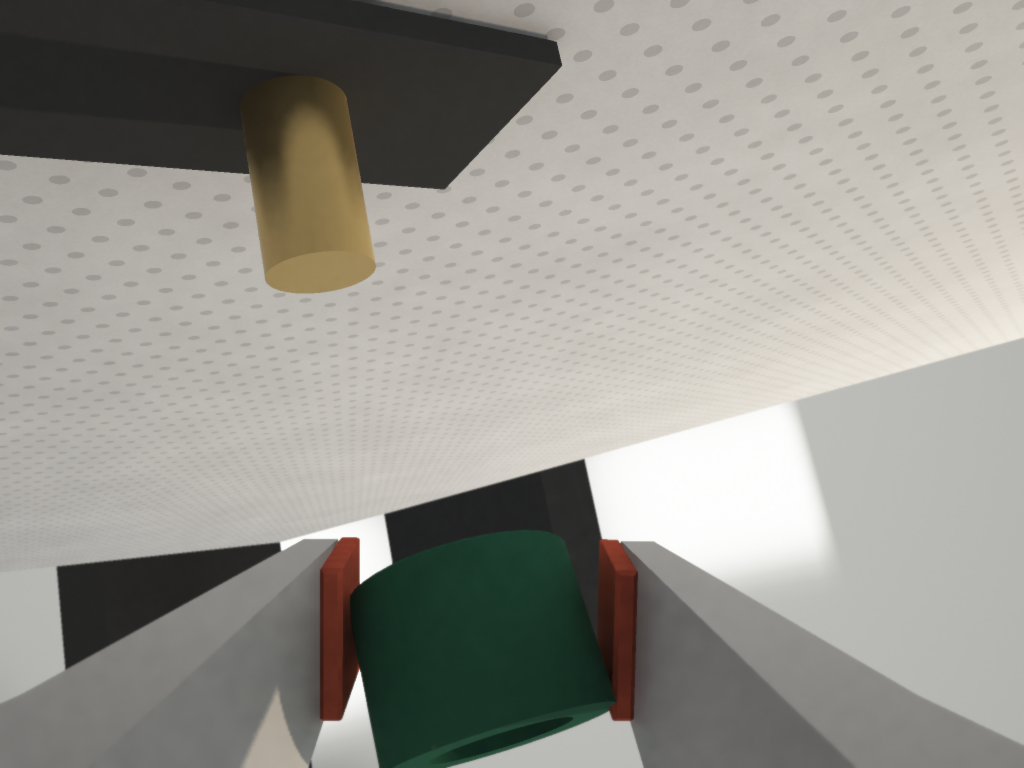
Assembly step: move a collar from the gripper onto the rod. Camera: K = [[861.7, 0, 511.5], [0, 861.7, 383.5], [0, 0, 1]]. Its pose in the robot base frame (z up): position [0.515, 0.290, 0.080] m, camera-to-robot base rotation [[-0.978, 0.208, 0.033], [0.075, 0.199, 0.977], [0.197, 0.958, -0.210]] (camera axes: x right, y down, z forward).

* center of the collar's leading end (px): [458, 575]
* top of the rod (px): [321, 273]
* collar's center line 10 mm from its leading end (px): [479, 657]
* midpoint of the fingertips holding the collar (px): [479, 604]
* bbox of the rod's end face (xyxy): [265, 251, 376, 293]
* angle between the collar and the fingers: 59°
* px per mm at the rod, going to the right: 7.0
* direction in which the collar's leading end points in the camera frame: [-0.28, -0.85, 0.45]
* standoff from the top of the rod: 46.0 mm
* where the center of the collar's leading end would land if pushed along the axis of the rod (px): [394, 226]
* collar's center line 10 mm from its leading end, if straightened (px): [473, 659]
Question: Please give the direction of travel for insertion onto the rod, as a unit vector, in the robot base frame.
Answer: [0.00, 0.00, -1.00]
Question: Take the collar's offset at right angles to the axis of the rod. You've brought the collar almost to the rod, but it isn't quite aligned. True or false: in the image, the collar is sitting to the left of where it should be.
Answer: False
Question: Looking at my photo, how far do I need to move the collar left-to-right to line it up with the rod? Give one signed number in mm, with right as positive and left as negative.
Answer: -10.9 mm
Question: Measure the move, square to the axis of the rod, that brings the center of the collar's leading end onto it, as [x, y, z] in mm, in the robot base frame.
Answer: [13.1, 10.6, 0.0]
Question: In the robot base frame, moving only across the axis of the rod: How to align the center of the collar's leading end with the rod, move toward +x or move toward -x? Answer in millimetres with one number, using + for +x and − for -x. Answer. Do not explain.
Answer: 13.1
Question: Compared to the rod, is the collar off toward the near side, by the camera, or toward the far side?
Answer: Toward the near side, 12.8 mm.
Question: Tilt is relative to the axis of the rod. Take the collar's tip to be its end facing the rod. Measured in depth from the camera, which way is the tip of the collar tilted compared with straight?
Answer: Away from the camera
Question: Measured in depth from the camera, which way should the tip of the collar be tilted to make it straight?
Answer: Toward the camera
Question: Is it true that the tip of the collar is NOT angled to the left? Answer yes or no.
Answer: no
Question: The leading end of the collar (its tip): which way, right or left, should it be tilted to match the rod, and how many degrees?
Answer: Right, 3°
